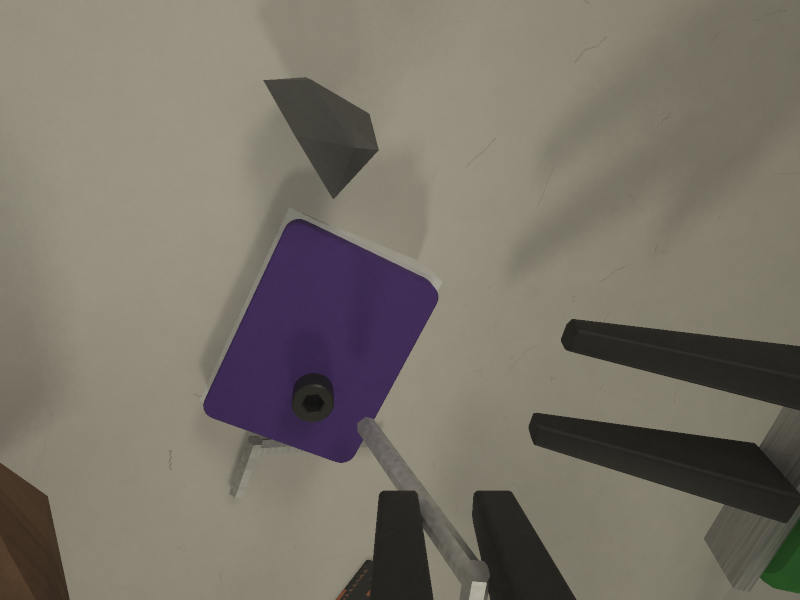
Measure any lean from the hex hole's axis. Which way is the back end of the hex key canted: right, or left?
It's canted right.

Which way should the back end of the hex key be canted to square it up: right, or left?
It should be canted left.

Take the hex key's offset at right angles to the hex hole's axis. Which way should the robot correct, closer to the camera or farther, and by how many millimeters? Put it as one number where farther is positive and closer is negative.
-5.2 mm

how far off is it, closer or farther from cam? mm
farther, 5.2 mm

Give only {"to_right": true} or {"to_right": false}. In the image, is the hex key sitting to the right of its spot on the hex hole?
{"to_right": true}

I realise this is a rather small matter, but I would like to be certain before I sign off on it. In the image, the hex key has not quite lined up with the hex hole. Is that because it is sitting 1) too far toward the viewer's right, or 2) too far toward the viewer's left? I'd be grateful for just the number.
1

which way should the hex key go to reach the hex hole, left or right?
left

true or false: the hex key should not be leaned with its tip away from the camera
false

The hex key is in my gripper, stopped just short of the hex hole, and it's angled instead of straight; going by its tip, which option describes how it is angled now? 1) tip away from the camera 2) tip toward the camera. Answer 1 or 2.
2

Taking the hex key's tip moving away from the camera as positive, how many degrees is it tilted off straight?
-8.3°
